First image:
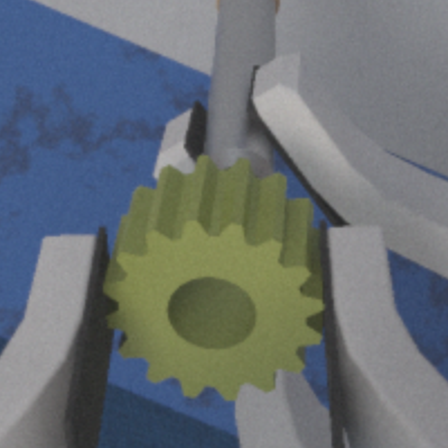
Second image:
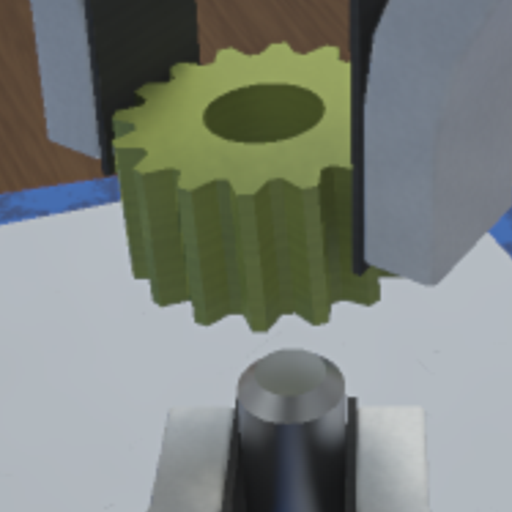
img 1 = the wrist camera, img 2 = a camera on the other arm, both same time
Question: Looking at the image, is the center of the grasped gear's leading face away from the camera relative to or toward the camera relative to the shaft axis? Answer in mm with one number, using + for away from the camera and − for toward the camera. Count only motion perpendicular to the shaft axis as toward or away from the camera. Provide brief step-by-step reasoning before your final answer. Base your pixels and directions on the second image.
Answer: The second image: leading end at (276, 241), shaft at (290, 371)
The first image: leading end at (221, 243), shaft at (236, 186)
Let g be the gap along the axis, d the offset away from the second image's camera, and s the offset to the right in the second image
s ≈ -0.6 mm
In the second image it looks 13.2 mm out along the axis: 0.76 g + 0.65 d = 13.2
In the first image it looks 8.2 mm out along the axis: 0.57 g - 0.6 d - 0.56 s = 8.2
Solving: g = 15.8 mm, d = 1.9 mm
Answer: 1.9
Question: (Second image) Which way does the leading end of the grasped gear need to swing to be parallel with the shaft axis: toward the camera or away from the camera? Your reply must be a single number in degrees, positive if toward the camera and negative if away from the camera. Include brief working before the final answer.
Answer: If it were straight, the grasped gear would be seen about 54° from end-on
It's seen about 56° from end-on
Its rear end leans 56 - 54 = 2° away from the camera, so its leading end points toward the camera
Answer: -2
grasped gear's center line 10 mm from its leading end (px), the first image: (215, 288)
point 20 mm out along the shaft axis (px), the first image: (232, 268)
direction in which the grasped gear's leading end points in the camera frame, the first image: [0.10, -0.40, 0.91]
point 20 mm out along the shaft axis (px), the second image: (281, 217)
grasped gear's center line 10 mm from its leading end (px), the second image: (268, 158)
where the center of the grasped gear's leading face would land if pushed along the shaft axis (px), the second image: (283, 360)
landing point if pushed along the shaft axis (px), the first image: (226, 180)
